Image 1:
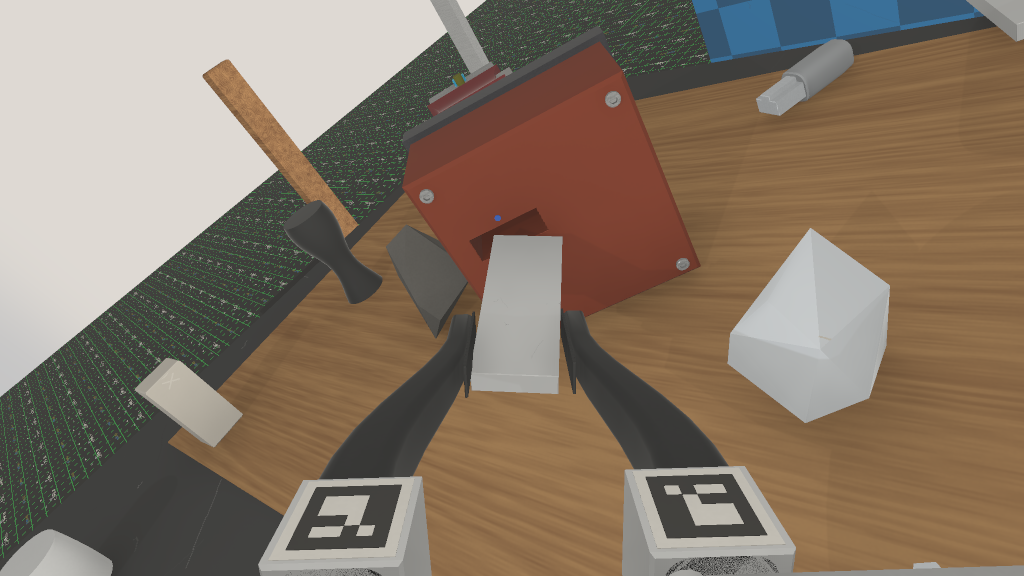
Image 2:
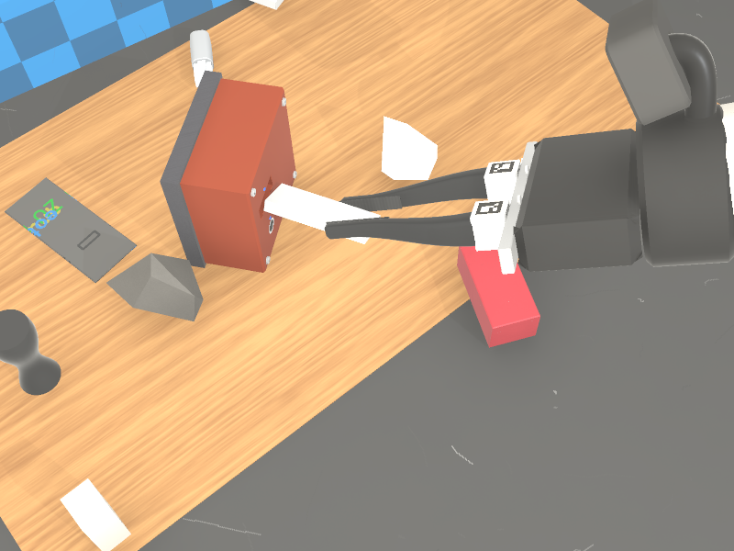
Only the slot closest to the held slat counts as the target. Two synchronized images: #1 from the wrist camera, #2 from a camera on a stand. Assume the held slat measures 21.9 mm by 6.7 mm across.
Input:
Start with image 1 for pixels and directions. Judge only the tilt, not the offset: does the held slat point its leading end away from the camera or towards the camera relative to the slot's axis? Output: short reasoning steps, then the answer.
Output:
If it were straight, the held slat would be seen about 31° from end-on
It's seen about 36° from end-on
Its back end leans 36 - 31 = 5° away from the camera, so its leading end points towards the camera
Final answer: towards
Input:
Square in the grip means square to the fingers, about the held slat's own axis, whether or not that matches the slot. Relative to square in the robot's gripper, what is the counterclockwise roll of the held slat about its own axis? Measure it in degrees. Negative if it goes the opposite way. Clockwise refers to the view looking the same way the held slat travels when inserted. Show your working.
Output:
Across its leading end, its midline runs from (494, 243) to (562, 244)
Square in the fingers, that would run from (494, 243) to (562, 244)
So it's rolled about 0°
Final answer: 0
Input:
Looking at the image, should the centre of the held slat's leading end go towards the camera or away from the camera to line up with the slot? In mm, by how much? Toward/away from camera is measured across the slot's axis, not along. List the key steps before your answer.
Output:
Image 1: leading end at (528, 243), slot at (508, 235)
Image 2: leading end at (272, 196), slot at (265, 197)
Let g be the gap along the axis, d the offset away from image 1's camera, and s the offset to the right in image 1
s ≈ 5.9 mm
In image 1 it looks 3.4 mm out along the axis: 0.5 g + 0.86 d - 0.03 s = 3.4
In image 2 it looks 3.6 mm out along the axis: 0.97 g + 0.14 d + 0.2 s = 3.6
Solving: g = 2.1 mm, d = 3.0 mm
Final answer: towards, 3.0 mm
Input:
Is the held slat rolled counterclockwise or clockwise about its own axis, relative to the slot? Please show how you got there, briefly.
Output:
Across its leading end, its midline runs from (494, 243) to (562, 244)
Matched to the slot, that would run from (498, 254) to (559, 232)
So it's rolled about 26° clockwise
Final answer: clockwise
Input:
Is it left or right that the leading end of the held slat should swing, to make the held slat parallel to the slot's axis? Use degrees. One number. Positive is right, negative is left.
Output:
-9
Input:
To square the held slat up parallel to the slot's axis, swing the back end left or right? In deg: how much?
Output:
right, 9°
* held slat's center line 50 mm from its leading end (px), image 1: (516, 357)
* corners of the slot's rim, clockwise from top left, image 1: (469, 241), (535, 208), (548, 229), (482, 261)
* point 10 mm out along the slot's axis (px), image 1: (510, 251)
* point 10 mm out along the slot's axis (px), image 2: (283, 200)
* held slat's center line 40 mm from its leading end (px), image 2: (340, 218)
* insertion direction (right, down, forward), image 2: [-0.98, -0.16, 0.13]
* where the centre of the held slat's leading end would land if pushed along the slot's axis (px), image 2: (269, 196)
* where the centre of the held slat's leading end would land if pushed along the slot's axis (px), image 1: (527, 240)
